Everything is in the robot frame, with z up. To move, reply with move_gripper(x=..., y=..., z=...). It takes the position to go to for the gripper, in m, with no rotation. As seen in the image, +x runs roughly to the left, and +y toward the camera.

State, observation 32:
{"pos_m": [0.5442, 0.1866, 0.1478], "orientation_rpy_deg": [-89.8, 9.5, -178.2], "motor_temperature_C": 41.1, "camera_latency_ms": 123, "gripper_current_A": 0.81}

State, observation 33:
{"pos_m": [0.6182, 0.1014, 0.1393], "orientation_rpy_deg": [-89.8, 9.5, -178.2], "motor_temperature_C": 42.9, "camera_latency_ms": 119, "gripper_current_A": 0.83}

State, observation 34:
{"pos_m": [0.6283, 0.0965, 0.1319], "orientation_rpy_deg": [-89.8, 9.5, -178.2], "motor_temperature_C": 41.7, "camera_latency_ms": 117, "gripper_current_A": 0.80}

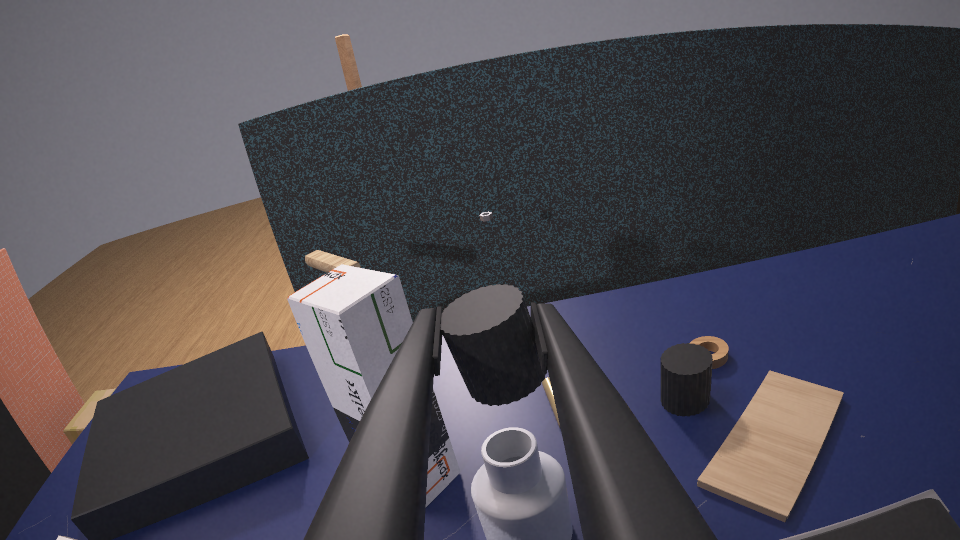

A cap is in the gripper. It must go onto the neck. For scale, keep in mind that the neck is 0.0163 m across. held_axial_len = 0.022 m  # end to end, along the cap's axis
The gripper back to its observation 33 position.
move_gripper(x=0.6182, y=0.1014, z=0.1393)
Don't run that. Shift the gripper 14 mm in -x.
move_gripper(x=0.6143, y=0.0965, z=0.1319)
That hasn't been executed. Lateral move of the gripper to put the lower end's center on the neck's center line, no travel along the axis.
move_gripper(x=0.6322, y=0.0966, z=0.1319)
